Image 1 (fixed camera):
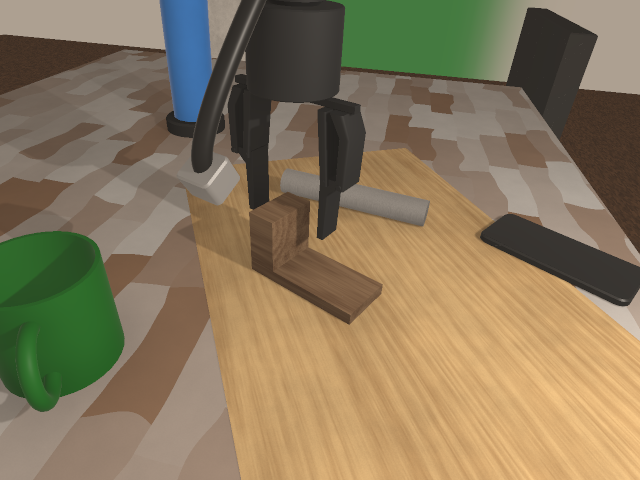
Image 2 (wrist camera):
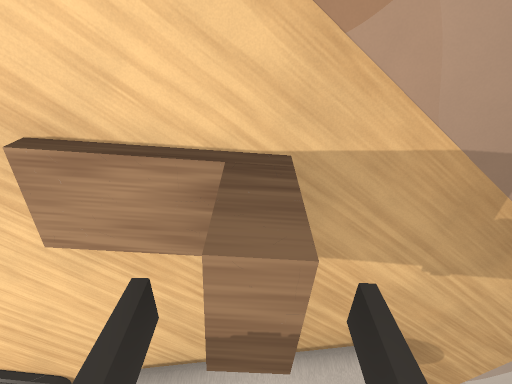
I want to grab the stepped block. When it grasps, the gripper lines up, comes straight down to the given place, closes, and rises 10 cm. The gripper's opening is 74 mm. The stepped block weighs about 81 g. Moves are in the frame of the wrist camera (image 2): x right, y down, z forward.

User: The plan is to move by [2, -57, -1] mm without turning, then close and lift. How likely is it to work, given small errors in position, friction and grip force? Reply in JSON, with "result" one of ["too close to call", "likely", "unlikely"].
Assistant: {"result": "too close to call"}

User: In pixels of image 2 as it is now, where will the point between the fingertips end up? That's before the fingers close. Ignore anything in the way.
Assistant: [257, 148]

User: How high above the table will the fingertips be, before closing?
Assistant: 14 mm
